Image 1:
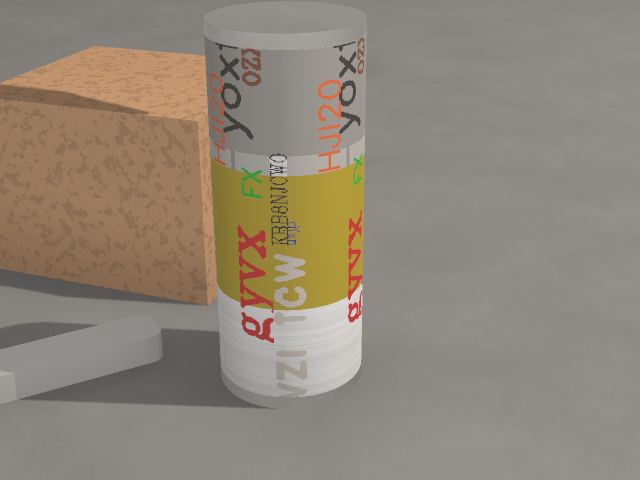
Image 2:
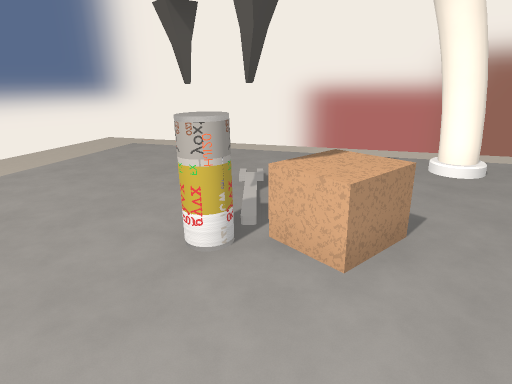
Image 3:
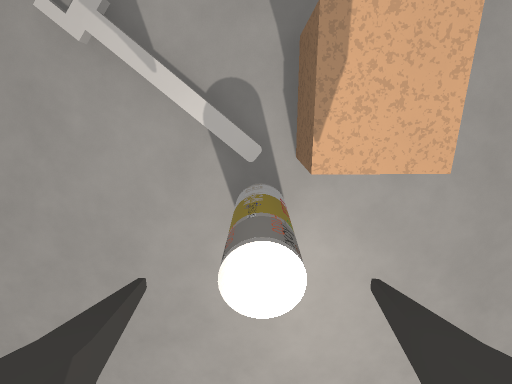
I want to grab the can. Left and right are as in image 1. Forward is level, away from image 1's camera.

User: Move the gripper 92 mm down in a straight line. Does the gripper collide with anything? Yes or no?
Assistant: No
